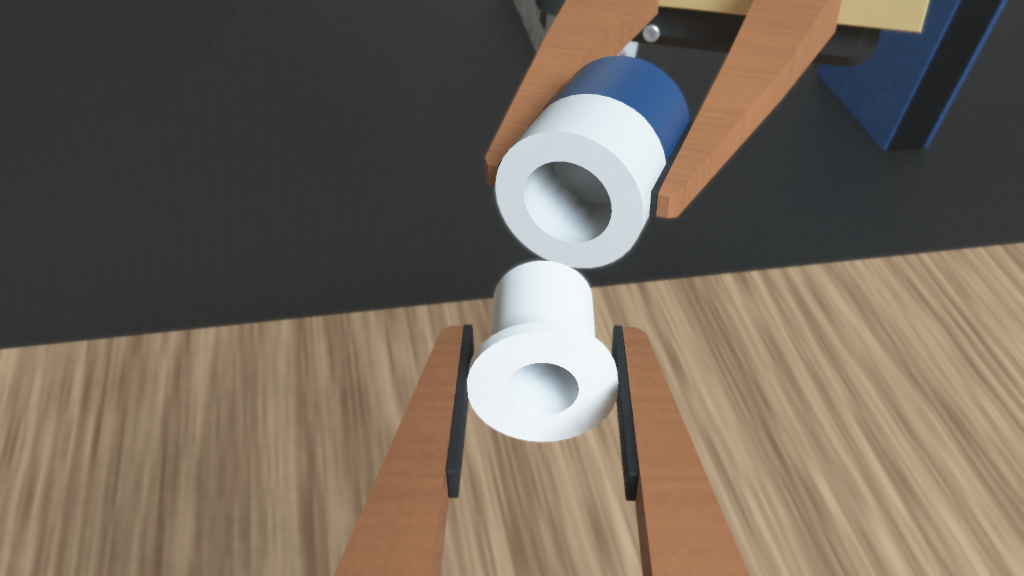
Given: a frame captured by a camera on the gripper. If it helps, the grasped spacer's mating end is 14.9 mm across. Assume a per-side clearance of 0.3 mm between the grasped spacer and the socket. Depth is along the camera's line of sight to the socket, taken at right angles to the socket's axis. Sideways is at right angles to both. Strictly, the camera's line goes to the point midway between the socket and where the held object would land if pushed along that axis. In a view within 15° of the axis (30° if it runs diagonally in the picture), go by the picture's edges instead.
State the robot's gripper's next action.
Tilt the grasped spacer's back end 18 degrees left and 10 degrees away from the camera, pivoting on its leading end. Shift the grasped spacer 5 mm left and 3 mm towards the camera. Then guide it straight in.
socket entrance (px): (567, 203)
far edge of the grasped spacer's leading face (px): (523, 335)
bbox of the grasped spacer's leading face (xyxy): [493, 261, 592, 338]
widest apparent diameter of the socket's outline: 93 px
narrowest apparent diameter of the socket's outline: 75 px
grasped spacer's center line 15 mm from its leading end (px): (542, 369)
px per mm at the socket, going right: 6.0
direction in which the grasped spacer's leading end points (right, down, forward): [0.03, -0.60, 0.80]

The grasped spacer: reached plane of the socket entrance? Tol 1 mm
no
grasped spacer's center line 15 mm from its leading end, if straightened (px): (503, 364)
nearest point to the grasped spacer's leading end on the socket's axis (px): (521, 270)
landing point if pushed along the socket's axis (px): (585, 231)
